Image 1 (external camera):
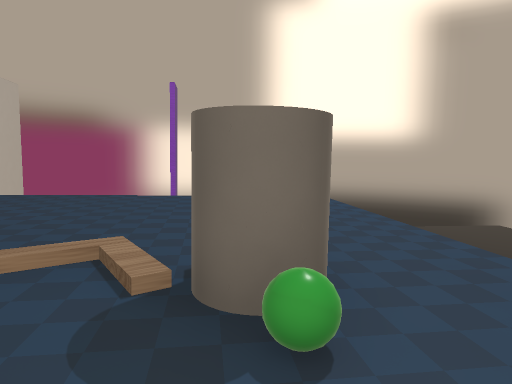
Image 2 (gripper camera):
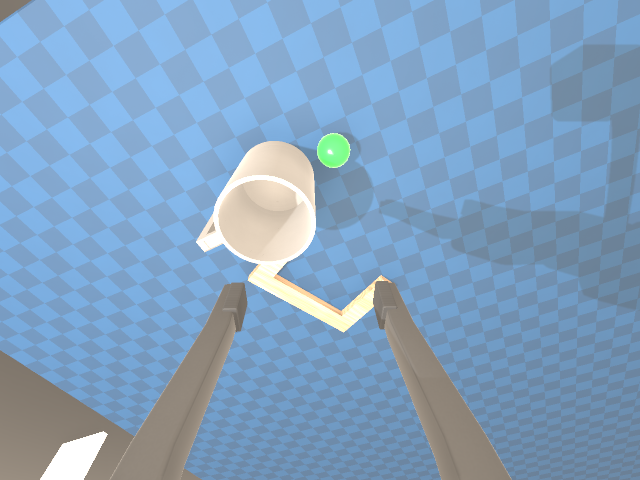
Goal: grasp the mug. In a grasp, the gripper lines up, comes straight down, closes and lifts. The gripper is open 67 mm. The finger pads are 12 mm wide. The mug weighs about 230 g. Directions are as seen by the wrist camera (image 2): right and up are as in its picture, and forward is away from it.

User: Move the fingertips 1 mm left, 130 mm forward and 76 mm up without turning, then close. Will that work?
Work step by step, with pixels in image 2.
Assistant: Open fingertips: (278, 188) and (348, 188)
Their height above the table: 32 mm
Way in: clear.
The fingers overlap it by 66 mm from their tips.
Width at the pads: 4 mm
Once gripped, the pads press on it head-on.
Weight: about 230 g
Center of mass: (267, 197), 43 mm horizontally from the middle of where it's gripped
The pads can hold that.
Answer: Yes.

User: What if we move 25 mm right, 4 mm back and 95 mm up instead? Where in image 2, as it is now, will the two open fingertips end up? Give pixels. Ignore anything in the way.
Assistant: (293, 107) and (423, 108)

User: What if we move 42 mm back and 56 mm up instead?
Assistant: (219, 167) and (393, 167)

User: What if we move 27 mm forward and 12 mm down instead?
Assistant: (256, 305) and (365, 303)
